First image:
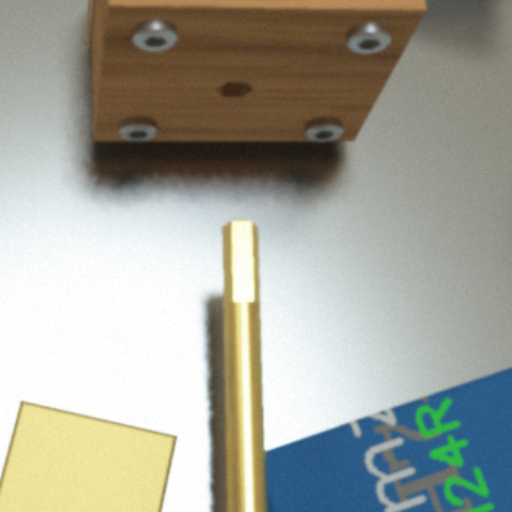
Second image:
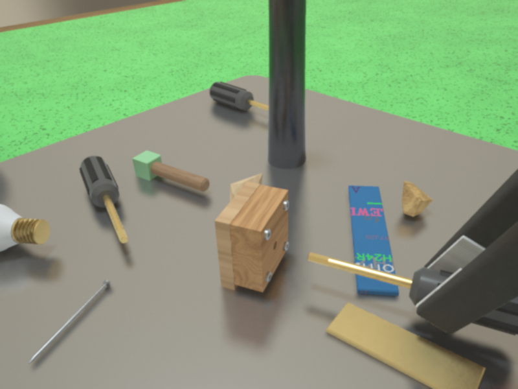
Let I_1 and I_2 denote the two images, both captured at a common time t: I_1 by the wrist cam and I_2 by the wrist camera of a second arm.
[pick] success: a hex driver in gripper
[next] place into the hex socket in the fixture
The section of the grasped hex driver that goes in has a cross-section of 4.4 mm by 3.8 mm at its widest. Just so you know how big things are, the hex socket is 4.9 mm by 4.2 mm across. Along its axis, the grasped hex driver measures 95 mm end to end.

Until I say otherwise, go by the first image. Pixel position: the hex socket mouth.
(234,89)

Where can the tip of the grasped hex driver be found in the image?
(240,225)

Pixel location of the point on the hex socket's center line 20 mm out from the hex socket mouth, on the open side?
(245,242)

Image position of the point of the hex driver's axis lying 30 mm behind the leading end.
(246,482)

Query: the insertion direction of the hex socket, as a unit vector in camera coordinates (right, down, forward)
[-0.06, -0.90, 0.43]

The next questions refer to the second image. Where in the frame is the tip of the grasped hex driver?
(308,256)

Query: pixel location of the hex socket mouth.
(275,245)

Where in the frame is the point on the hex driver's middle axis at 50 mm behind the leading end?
(417,285)

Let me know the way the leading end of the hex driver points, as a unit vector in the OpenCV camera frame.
[-0.91, -0.21, 0.37]

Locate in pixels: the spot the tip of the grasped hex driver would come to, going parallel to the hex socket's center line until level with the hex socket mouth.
(274,248)

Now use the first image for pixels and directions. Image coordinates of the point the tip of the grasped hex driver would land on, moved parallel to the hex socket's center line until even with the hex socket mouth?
(231,94)

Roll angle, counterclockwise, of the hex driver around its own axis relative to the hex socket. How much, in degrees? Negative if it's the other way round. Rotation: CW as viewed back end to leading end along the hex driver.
3

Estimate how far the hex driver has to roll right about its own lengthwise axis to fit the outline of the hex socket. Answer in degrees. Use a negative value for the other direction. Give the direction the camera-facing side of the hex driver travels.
3

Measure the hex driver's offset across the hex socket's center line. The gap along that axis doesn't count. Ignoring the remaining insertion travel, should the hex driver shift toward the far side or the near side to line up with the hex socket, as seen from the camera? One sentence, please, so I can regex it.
It should shift toward the near side.

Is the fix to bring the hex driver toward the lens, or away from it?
Toward the lens, 1.4 mm.

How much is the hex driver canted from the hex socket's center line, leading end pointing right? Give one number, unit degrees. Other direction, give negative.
2

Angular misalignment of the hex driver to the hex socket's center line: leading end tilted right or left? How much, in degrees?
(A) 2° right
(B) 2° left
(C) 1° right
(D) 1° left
A

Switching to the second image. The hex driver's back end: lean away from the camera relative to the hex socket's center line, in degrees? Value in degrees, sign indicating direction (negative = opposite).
-2

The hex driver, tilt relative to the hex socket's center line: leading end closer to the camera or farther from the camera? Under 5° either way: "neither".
neither

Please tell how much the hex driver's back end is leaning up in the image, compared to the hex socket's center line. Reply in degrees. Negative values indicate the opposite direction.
-1
